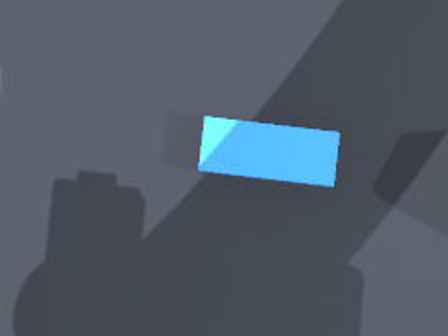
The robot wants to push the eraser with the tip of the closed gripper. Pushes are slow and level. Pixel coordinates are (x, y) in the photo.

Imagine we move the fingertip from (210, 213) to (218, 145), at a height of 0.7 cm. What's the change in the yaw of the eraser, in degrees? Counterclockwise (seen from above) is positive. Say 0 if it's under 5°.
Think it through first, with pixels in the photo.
In the photo, it goes mostly up.
The center of mass is at (268, 152).
The push's line passes left of the center of mass.
Pushing up, left of the center of mass, turns it clockwise.
Answer: -24
